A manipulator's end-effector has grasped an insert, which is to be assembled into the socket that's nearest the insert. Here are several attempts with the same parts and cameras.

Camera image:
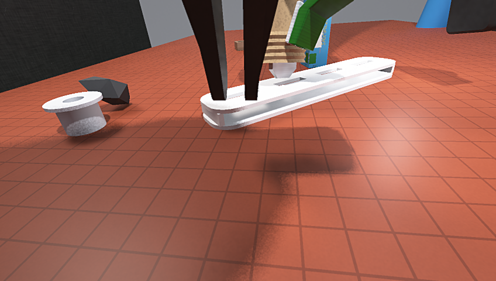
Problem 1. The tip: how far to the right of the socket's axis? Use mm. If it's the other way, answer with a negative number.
-4.9
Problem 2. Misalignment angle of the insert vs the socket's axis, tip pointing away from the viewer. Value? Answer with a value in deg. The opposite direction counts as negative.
-11.6
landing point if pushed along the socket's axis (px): [282, 83]

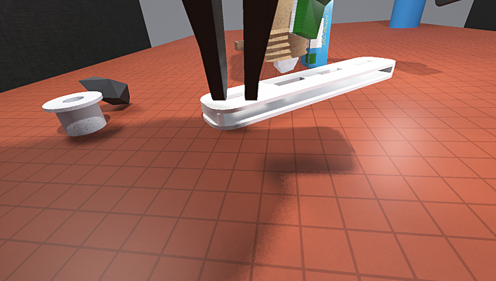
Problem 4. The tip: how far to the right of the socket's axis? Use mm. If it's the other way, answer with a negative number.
-2.1
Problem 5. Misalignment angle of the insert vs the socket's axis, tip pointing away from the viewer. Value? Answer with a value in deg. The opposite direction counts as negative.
-2.1
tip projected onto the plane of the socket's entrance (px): [286, 80]

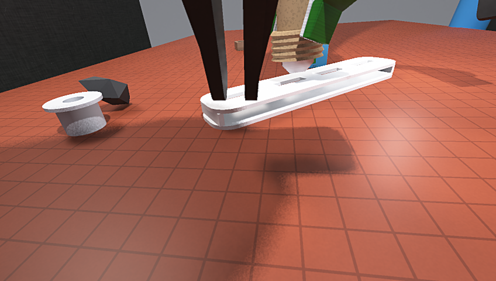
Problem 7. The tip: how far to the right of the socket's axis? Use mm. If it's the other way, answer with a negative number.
4.6
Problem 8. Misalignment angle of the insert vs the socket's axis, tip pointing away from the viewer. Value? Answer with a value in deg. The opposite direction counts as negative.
-0.1
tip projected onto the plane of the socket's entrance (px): [296, 79]

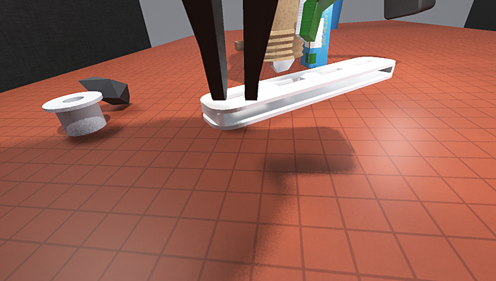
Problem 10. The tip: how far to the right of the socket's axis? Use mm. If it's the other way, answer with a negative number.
-5.4
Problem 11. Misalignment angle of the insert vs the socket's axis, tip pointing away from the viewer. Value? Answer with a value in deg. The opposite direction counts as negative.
0.0
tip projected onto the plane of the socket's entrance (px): [282, 78]

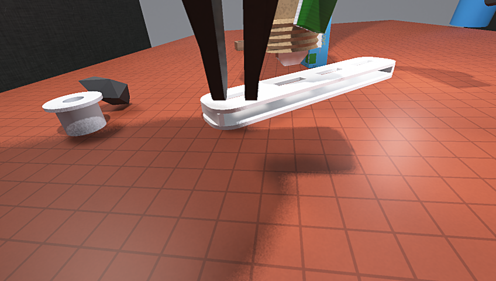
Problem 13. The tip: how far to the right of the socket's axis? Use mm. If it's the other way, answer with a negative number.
0.8
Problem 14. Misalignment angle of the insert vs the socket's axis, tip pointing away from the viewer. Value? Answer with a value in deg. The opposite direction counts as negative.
0.0
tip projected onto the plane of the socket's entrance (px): [291, 82]

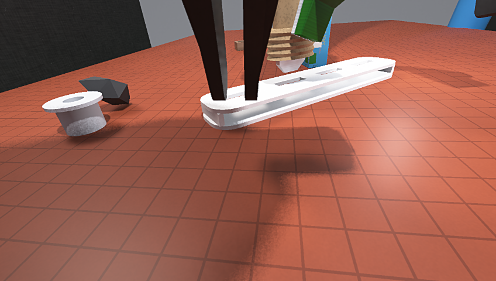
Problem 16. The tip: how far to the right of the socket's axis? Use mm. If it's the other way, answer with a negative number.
0.0
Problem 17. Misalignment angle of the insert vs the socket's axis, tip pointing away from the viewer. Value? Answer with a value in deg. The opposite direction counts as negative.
0.0
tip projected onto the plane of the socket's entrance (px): [289, 81]

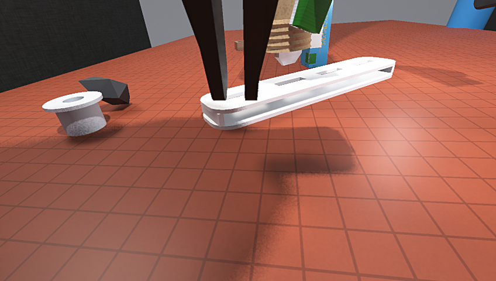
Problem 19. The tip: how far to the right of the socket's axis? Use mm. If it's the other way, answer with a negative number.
-1.3
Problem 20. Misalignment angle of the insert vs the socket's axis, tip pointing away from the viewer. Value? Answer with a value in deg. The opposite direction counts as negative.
0.0
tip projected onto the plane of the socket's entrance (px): [288, 80]

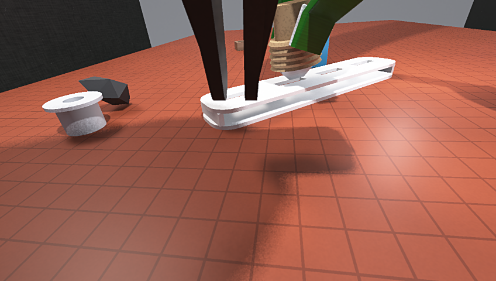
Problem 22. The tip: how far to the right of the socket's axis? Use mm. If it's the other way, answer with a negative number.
4.2
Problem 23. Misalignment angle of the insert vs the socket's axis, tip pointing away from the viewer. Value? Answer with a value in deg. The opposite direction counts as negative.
7.3
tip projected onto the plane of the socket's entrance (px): [296, 80]
